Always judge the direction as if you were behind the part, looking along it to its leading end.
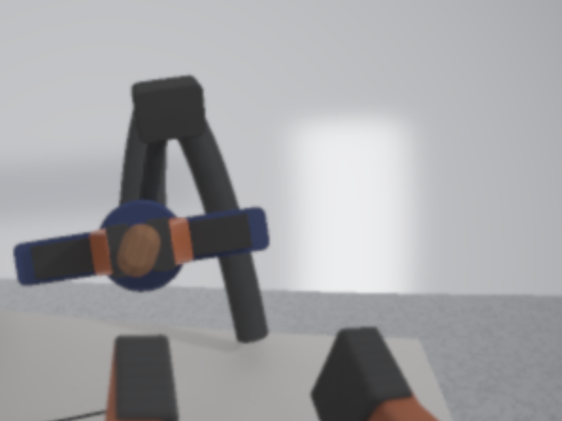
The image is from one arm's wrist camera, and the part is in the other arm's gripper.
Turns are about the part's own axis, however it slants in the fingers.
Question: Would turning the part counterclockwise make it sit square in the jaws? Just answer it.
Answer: No

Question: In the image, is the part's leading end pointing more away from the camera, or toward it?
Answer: Toward
